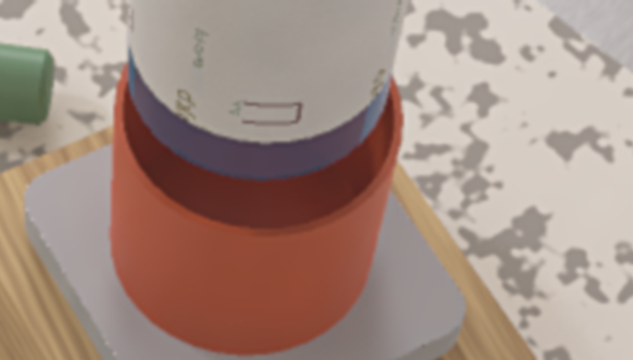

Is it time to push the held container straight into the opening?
Yes. It's lined up and straight, so push it straight in.
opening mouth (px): x=258, y=113
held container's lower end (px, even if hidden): x=257, y=74
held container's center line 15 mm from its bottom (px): x=262, y=33
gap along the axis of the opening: 13.9 mm
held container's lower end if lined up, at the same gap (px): x=263, y=76
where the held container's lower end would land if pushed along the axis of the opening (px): x=252, y=111
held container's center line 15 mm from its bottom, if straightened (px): x=262, y=33
